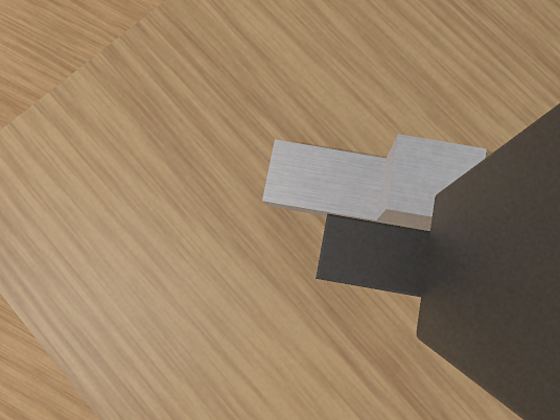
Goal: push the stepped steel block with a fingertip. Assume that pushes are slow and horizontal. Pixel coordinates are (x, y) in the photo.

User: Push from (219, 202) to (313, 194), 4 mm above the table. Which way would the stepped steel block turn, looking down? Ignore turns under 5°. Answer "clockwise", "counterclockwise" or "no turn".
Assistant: no turn
